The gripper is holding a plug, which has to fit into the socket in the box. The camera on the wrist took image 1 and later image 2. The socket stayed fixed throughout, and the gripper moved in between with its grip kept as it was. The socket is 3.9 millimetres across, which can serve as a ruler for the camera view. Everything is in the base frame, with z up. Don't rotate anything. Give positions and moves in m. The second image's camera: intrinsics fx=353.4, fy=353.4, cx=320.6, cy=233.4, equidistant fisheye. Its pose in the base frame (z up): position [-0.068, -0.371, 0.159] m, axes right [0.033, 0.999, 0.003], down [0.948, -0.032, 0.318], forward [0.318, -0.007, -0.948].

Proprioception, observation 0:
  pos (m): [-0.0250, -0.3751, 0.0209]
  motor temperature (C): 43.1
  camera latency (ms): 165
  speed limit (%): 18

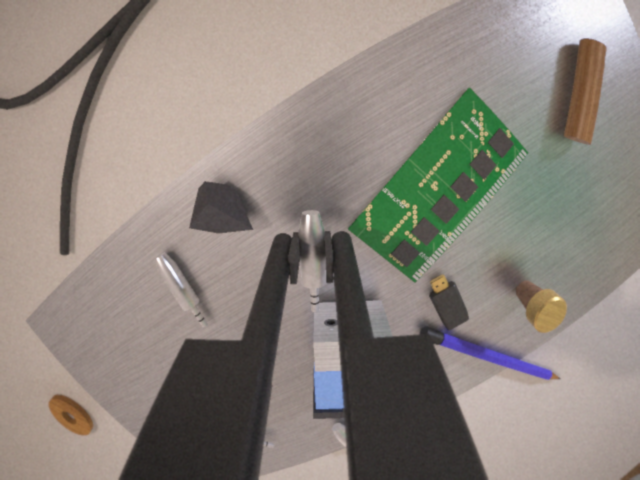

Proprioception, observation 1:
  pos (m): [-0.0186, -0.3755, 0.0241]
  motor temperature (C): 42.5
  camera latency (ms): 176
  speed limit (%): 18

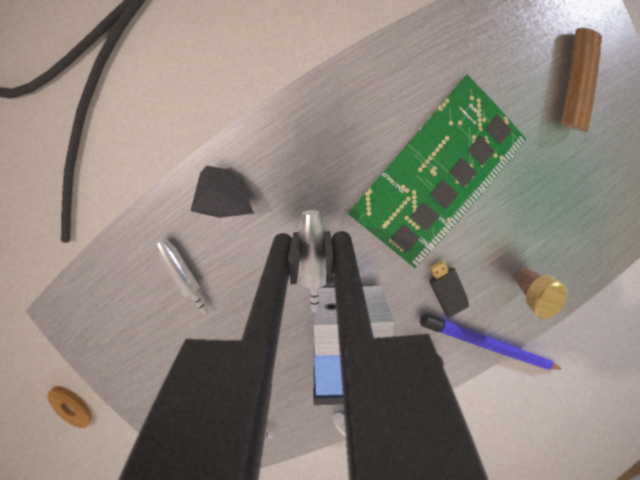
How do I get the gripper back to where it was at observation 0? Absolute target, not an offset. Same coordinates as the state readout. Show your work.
Now at [-0.0186, -0.3755, 0.0241]
Move by [-0.0064, 0.0004, -0.0032]
x: -0.0186 - 0.0064 = -0.0250
y: -0.3755 + 0.0004 = -0.3751
z: 0.0241 - 0.0032 = 0.0209
So: [-0.0250, -0.3751, 0.0209]
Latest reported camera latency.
176 ms
